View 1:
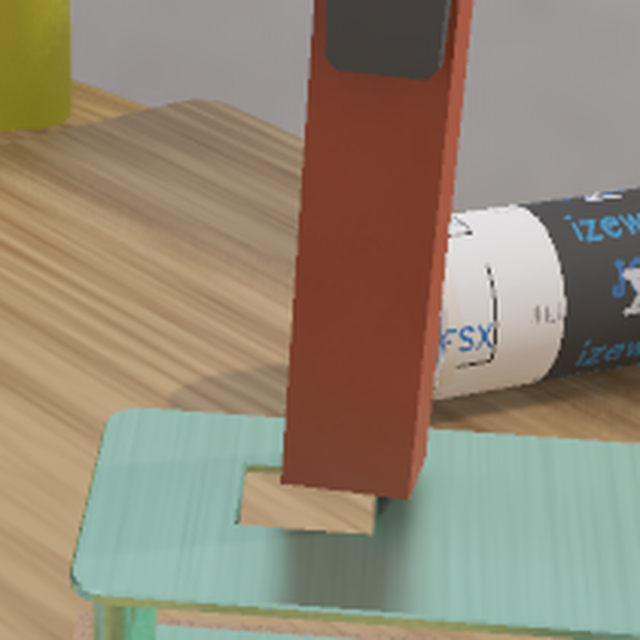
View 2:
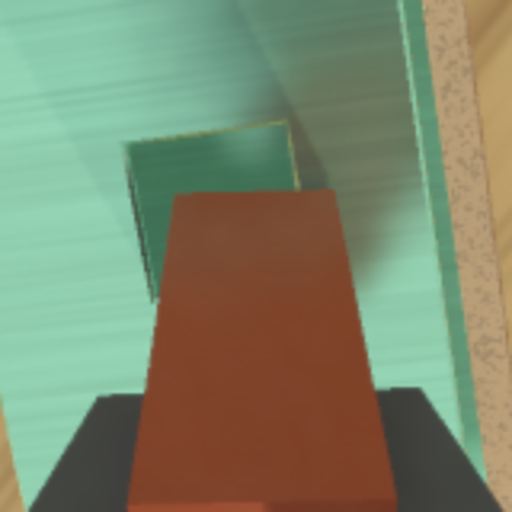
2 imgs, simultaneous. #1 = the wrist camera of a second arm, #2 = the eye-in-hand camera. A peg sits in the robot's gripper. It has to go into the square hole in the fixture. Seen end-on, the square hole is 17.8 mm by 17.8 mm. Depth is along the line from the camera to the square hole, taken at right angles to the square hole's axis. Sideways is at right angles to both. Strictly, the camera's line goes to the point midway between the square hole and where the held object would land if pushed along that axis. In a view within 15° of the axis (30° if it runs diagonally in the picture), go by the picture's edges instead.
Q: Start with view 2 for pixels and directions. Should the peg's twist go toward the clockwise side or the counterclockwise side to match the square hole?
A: counterclockwise
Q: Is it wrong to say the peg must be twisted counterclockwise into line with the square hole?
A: No
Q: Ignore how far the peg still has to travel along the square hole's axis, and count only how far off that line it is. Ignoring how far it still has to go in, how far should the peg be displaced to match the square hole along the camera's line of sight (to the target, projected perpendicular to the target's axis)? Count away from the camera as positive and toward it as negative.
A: -3 mm
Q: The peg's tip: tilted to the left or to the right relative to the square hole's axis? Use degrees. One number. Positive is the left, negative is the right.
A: 6.5
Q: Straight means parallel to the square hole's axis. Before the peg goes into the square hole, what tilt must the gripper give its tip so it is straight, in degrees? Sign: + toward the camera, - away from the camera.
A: +3.9°
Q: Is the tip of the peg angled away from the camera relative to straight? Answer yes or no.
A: yes
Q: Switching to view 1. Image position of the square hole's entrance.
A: x=308, y=495
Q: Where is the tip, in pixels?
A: x=354, y=470
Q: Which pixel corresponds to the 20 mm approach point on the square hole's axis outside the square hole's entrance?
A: x=318, y=355
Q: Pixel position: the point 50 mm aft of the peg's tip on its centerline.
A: x=388, y=77
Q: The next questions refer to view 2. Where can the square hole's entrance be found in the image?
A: x=218, y=214
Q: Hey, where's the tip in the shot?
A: x=256, y=267
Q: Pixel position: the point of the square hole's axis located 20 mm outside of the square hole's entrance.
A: x=188, y=269
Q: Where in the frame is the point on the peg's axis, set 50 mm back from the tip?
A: x=260, y=444
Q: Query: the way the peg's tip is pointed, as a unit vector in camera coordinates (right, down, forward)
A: [0.01, -0.32, 0.95]
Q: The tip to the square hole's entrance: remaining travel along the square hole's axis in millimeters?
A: 2 mm
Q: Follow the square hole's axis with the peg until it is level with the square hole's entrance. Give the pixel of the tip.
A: x=258, y=261
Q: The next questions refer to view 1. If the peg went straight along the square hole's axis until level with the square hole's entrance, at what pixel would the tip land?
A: x=353, y=486
